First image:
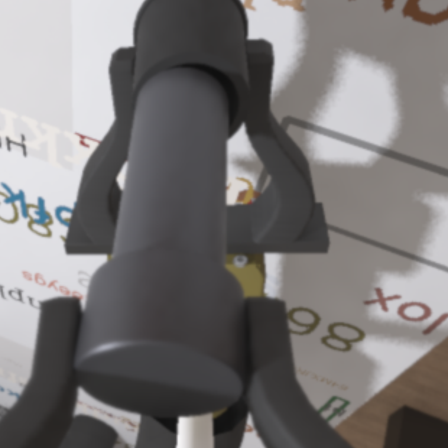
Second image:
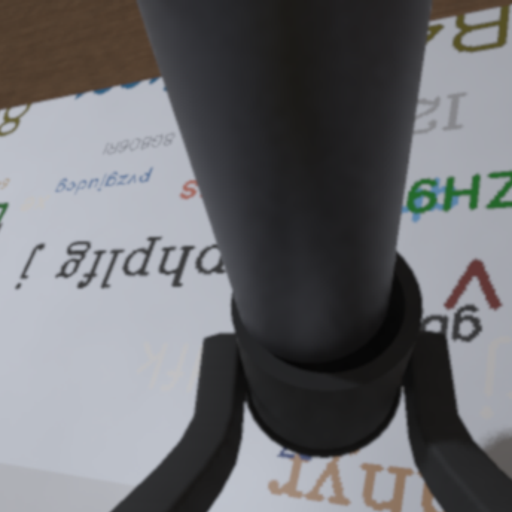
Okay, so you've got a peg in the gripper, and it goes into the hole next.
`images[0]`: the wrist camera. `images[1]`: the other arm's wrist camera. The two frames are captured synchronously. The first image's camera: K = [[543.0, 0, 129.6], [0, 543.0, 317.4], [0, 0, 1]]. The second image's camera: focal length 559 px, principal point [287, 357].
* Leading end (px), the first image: [181, 109]
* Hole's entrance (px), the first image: [190, 107]
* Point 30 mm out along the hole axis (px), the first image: [190, 189]
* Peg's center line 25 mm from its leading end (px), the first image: [175, 177]
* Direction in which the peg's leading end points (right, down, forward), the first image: [0.11, -0.84, 0.53]
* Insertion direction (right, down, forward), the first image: [0.06, -0.85, 0.53]
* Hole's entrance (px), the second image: [326, 301]
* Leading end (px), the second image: [312, 294]
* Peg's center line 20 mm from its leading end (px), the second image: [305, 210]
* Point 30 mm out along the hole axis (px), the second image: [332, 163]
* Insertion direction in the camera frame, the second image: [0.04, 0.43, 0.90]
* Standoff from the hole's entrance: 1.4 mm
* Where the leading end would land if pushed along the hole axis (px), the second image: [312, 298]
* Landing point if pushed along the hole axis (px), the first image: [181, 106]
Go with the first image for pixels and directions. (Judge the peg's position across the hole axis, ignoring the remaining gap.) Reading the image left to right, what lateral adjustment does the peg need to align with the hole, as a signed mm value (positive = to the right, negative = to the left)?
+2.1 mm
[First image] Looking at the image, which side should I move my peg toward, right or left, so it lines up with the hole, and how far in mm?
Right, 2.1 mm
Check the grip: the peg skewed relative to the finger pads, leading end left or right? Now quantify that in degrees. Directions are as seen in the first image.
4° right
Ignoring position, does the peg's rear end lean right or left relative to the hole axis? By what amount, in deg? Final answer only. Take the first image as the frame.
3° left
